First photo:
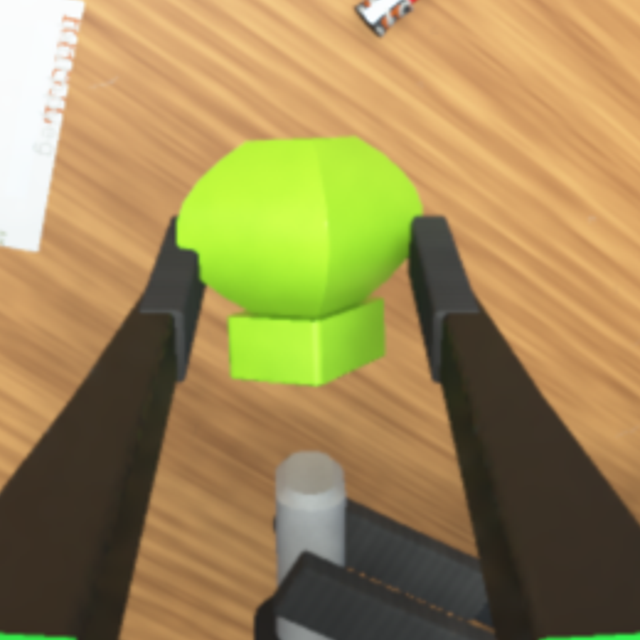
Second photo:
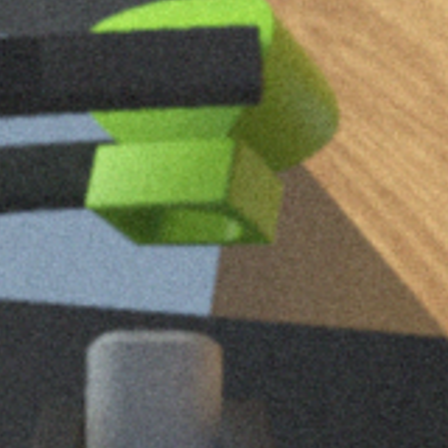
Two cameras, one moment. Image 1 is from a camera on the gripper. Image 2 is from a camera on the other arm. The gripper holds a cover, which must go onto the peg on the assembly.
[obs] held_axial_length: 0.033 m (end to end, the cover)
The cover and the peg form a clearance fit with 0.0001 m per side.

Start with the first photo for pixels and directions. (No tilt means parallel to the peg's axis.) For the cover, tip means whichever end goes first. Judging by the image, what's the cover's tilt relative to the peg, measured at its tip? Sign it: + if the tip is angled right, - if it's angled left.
2°
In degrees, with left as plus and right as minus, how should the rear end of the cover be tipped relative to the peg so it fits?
-2°
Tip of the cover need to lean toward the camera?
No
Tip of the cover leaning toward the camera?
Yes
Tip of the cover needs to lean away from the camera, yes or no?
Yes
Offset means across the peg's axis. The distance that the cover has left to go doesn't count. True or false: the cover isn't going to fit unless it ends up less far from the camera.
True
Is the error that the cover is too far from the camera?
Yes
